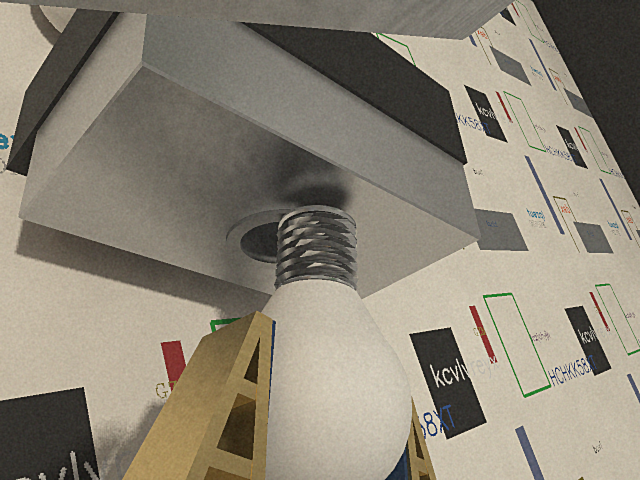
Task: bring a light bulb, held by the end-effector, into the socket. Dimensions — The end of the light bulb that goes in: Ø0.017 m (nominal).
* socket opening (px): [281, 243]
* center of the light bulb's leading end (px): [317, 225]
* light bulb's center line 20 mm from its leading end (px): [315, 313]
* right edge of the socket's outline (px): [322, 241]
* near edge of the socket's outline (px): [278, 221]
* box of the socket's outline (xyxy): [240, 221, 321, 263]
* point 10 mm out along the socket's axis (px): [283, 283]
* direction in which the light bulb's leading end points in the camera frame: [0.01, -0.86, 0.51]
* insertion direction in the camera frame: [-0.08, -0.86, 0.51]
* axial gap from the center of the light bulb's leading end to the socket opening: 2 mm
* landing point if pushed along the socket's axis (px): [316, 218]
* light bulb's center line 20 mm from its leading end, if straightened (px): [325, 312]
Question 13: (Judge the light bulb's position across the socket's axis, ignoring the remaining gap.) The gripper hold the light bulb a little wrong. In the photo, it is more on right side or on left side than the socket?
Right side
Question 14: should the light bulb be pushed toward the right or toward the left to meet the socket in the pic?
toward the left
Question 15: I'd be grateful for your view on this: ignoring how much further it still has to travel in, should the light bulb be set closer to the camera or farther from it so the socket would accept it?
farther
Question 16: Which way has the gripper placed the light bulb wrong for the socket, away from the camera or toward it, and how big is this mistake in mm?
Toward the camera, 10 mm.
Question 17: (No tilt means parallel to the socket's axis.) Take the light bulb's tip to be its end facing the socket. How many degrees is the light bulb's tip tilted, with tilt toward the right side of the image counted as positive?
5°
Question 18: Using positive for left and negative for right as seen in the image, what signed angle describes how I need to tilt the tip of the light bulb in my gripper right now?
5°
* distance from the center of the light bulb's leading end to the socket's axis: 13 mm
